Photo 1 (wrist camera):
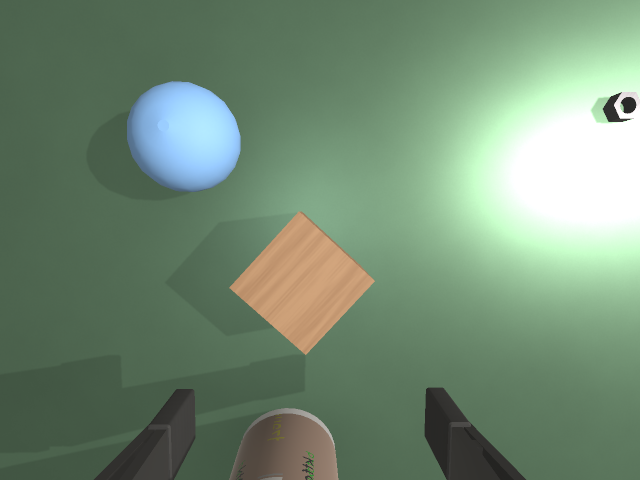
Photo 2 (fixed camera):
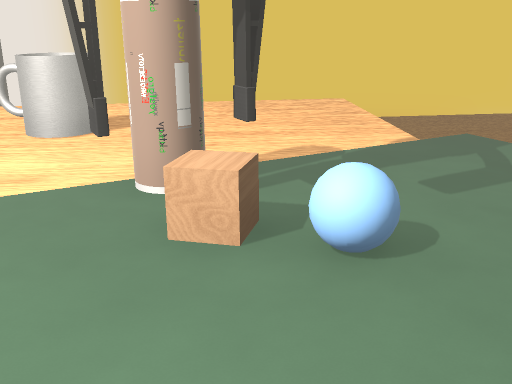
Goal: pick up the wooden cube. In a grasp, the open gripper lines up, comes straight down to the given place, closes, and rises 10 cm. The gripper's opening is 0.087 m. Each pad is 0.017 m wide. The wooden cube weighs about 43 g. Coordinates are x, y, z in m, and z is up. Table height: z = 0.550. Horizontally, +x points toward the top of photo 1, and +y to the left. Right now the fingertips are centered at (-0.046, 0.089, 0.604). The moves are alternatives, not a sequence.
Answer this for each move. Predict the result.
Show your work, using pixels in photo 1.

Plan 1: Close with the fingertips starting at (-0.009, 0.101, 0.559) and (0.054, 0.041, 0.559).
Open fingertips: (287, 290) and (408, 163)
Their height above the table: 0.009 m
Way in: a finger hits the wooden cube at (265, 294).
Answer: A finger hits the wooden cube on the way in.

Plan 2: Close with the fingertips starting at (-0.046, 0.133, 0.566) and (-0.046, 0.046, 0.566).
Open fingertips: (222, 367) and (398, 366)
Their height above the table: 0.016 m
Way in: clear.
Between the pads: nothing. They close 0.009 m to the side of it.
Answer: The fingers miss it, and close on air.

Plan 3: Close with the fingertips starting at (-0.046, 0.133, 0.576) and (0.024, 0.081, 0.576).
Open fingertips: (216, 377) and (329, 225)
Their height above the table: 0.026 m
Way in: clear.
The fingers overlap it by 0.016 m from their tips.
Width at the pads: 0.041 m
Once gripped, the pads press on it head-on.
Weight: about 43 g
Center of mass: (303, 274), 0.004 m horizontally from the middle of where it's gripped
The pads can hold that.
Answer: It's held firmly, and lifts cleanly.

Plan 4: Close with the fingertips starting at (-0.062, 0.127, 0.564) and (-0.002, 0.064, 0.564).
Open fingertips: (236, 397) and (363, 277)
Their height above the table: 0.014 m
Way in: a finger hits the wooden cube at (370, 285).
Answer: A finger hits the wooden cube on the way in.

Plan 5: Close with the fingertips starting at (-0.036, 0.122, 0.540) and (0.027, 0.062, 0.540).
Open fingertips: (253, 329) and (359, 217)
Their height above the table: -0.010 m
Way in: a finger hits the table at (358, 196).
Answer: A finger hits the table on the way in.
